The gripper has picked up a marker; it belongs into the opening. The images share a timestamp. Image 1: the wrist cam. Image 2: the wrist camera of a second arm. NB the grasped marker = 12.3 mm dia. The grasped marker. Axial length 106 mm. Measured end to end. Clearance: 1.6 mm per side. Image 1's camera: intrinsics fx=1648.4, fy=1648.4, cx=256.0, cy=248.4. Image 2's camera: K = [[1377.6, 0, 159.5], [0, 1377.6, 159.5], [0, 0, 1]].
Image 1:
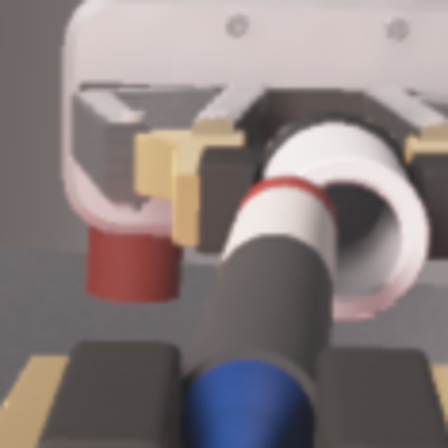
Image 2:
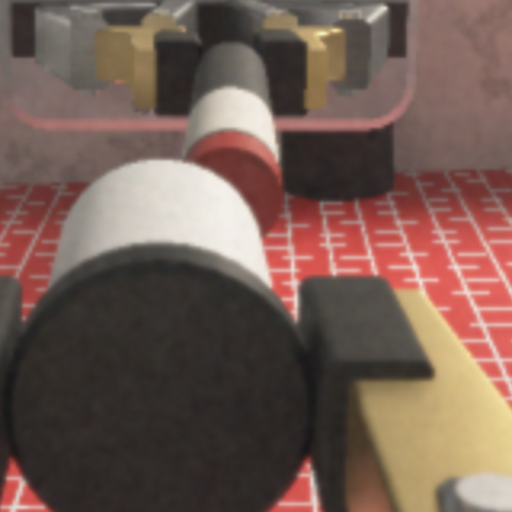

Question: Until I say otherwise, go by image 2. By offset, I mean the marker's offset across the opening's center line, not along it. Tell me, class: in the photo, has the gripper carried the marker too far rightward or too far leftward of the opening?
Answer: It has carried it too far rightward.
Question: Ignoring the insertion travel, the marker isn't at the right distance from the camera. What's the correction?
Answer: Move it farther from the camera.
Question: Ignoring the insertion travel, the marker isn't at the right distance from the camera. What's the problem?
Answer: It's too close to the camera.
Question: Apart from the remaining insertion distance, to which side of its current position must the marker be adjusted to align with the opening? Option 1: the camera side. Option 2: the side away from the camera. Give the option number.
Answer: 2
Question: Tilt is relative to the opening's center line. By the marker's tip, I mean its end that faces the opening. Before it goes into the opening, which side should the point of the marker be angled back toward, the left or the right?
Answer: It should be angled back toward the right.
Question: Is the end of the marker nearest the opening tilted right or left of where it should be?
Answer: left
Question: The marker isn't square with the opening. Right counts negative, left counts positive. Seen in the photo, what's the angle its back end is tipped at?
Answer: -3.0°
